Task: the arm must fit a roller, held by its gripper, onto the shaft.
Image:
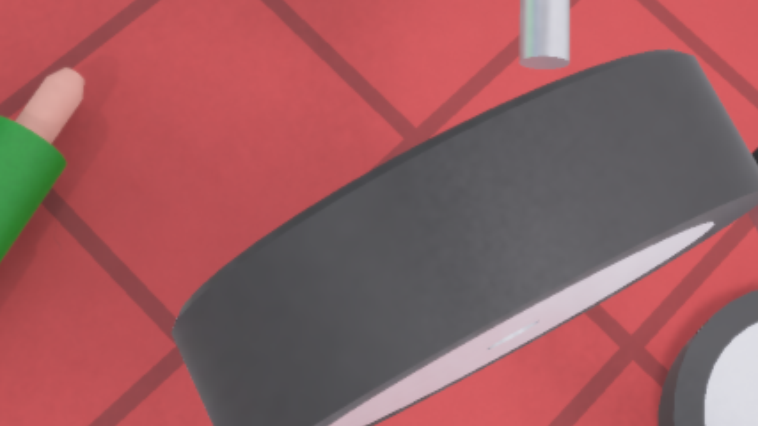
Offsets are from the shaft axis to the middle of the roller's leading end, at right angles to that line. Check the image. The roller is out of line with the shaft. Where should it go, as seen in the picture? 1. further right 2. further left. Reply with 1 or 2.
1
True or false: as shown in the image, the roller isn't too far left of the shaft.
False
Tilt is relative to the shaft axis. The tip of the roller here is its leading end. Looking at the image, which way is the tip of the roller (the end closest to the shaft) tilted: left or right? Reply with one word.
left
